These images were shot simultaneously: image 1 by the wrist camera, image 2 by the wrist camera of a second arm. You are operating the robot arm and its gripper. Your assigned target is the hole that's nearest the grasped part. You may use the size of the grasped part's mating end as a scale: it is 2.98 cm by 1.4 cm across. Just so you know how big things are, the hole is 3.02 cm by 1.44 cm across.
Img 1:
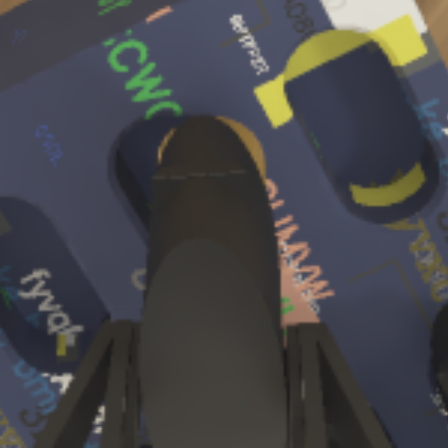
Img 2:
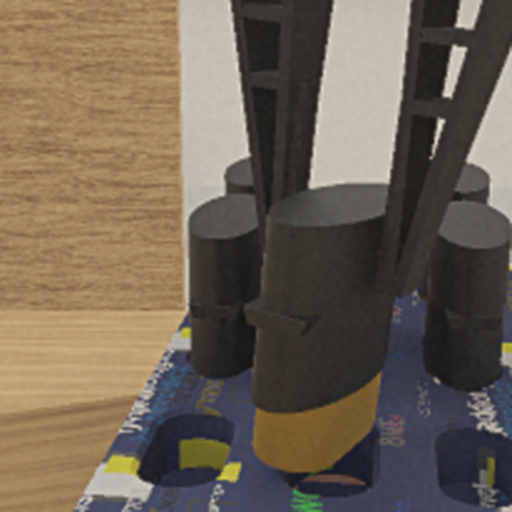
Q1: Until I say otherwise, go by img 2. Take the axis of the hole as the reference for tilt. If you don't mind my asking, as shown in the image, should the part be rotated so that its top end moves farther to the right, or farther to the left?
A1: Its top end should move 5.0° farther to the left.

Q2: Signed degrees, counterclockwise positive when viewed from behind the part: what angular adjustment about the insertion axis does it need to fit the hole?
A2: +21.8

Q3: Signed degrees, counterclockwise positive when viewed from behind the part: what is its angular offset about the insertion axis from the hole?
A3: -21.8

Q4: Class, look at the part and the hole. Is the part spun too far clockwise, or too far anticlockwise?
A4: clockwise

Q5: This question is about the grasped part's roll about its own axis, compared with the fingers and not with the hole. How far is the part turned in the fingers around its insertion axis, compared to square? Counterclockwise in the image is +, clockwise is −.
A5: 5.8°

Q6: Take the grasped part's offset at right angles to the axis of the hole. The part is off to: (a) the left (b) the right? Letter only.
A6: a

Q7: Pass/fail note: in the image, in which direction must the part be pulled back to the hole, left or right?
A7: Right

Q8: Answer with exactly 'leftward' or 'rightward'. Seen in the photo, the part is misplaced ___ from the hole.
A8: leftward
